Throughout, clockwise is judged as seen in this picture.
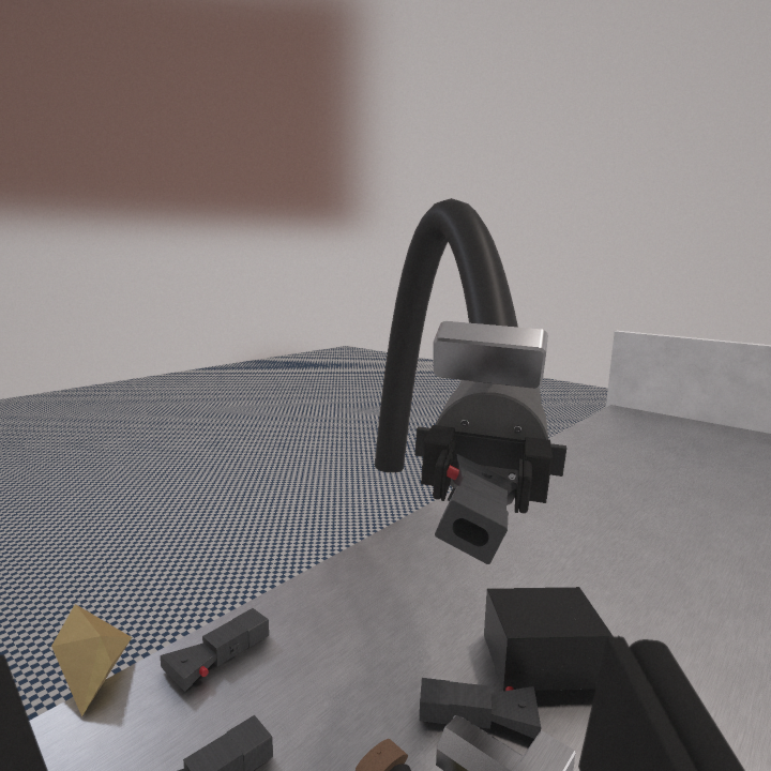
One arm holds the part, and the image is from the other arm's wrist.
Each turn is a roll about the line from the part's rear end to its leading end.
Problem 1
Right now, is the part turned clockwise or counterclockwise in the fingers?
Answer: Clockwise

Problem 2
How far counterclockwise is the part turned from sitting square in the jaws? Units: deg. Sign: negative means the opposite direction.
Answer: -19
